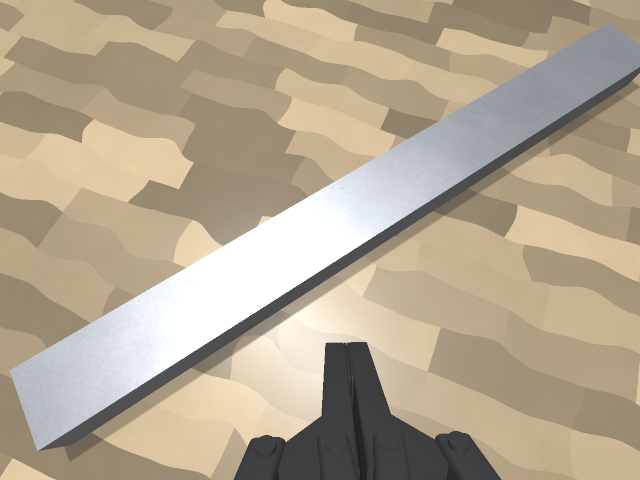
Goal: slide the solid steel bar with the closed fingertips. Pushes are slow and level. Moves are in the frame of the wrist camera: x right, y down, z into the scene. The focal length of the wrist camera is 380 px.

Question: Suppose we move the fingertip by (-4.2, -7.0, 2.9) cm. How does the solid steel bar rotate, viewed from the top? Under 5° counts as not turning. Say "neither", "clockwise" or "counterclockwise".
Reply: clockwise

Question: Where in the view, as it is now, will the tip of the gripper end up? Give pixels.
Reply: (235, 166)

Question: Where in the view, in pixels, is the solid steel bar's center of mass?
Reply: (390, 194)
